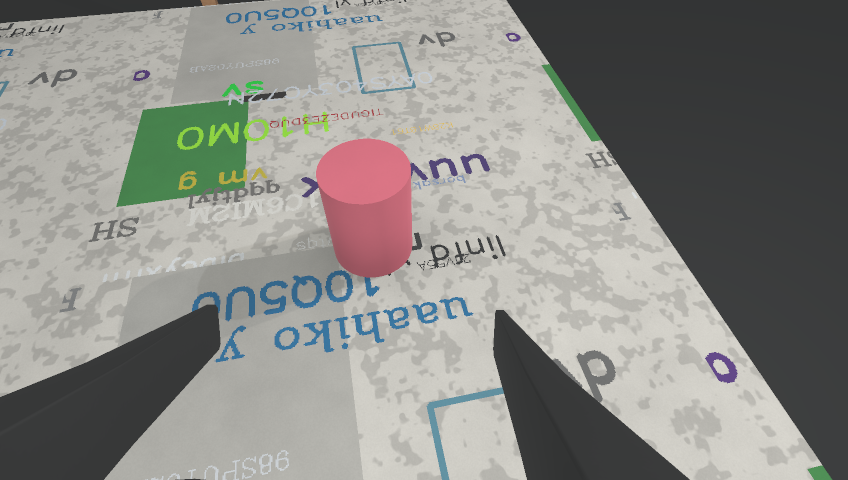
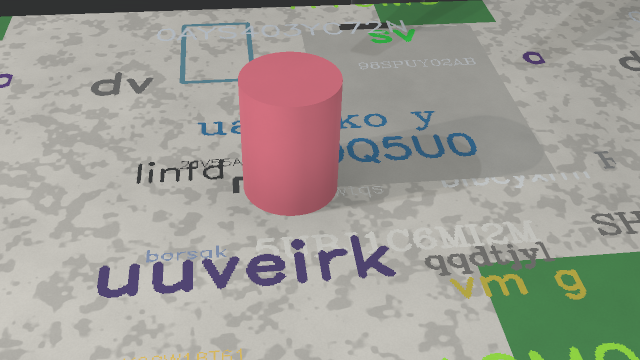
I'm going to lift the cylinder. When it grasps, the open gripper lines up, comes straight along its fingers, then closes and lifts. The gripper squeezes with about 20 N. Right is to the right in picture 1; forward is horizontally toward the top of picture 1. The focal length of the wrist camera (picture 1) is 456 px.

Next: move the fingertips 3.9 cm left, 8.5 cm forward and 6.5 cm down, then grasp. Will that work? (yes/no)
no

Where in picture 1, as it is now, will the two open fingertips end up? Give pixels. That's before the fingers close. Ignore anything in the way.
(230, 245) and (398, 249)

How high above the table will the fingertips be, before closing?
1.4 cm
